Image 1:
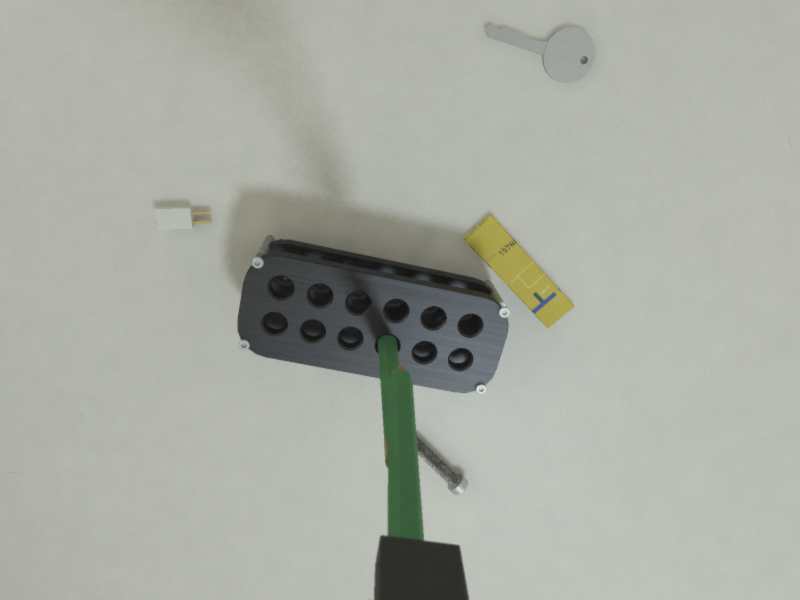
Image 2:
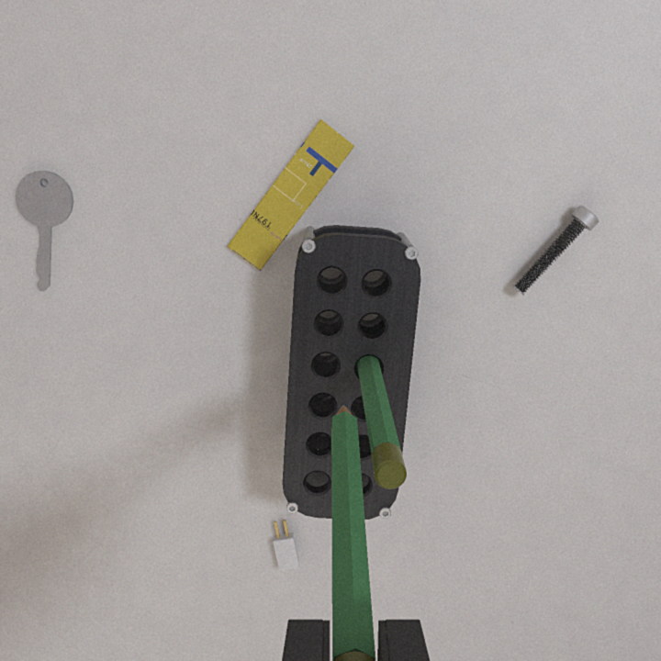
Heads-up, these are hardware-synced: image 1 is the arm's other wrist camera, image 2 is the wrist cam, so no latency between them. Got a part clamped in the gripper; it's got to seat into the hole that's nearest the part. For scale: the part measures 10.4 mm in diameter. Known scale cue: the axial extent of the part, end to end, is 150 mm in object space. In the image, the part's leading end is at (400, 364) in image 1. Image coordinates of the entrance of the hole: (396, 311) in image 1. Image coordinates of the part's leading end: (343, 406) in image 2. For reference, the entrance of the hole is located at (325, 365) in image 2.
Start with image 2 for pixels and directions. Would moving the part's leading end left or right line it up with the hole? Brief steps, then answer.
Leading end at (343, 406), hole at (325, 365)
Gap along the axis ≈ 49.3 mm
Pushed straight in, it lands at (339, 365)
Its miss has a component of 14.1 px right
Scale that way ≈ 2.2 px/mm
Offset = 14.1 / 2.2 = 6.4 mm
=> left

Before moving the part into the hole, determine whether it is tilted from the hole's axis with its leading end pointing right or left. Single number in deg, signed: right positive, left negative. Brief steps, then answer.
Leading end at (343, 406)
50 mm back along its center line: (346, 470)
If it were straight, that would be at (348, 464)
The difference has a component of 2.8 px left
At about 3.09 px/mm, that's 2.8 / 3.09 = 0.9 mm
Its tail end leans asin(0.9 / 50) = 1° that way, so its leading end points right
=> 1

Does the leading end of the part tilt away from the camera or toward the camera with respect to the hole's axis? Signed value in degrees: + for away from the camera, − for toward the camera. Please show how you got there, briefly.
Leading end at (343, 406)
50 mm back along its center line: (346, 470)
If it were straight, that would be at (348, 464)
The difference has a component of 6.5 px away from the camera
At about 2.81 px/mm, that's 6.5 / 2.81 = 2.3 mm
Its tail end leans asin(2.3 / 50) = 3° that way, so its leading end points toward the camera
=> -3

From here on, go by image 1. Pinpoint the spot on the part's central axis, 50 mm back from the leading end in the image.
(401, 421)

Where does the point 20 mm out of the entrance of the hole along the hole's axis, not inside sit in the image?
(398, 326)

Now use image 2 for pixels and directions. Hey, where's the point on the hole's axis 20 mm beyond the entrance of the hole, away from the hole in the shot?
(326, 380)

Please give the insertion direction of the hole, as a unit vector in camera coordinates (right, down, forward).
[-0.02, -0.27, 0.96]

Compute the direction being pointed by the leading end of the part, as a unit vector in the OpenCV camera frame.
[0.00, -0.32, 0.95]

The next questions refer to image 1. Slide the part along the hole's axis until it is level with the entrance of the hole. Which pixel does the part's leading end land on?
(394, 322)

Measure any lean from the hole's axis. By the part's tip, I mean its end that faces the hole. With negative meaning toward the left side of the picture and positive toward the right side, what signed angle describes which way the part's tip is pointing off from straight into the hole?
+2°

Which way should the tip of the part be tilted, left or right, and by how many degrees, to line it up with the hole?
Left, 2 degrees
